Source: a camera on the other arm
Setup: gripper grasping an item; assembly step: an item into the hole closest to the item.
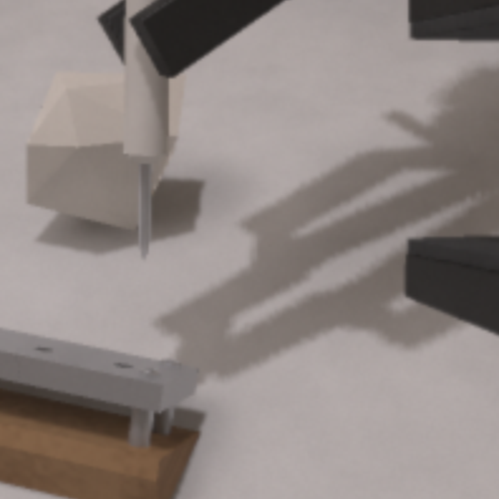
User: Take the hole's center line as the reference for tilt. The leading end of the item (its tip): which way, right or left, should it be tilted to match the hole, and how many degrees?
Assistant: Left, 7°

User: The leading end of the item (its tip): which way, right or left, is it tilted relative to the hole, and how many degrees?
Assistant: Right, 7°

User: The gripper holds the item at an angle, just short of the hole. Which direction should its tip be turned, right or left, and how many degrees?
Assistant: Left, 7 degrees

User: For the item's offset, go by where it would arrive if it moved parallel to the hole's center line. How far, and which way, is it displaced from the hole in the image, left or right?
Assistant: 1.1 mm right

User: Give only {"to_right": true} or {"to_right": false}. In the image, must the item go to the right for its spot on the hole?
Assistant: {"to_right": false}

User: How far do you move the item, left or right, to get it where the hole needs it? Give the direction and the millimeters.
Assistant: 1.1 mm left

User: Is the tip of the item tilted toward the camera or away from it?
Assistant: away

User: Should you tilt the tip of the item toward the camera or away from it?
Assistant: toward
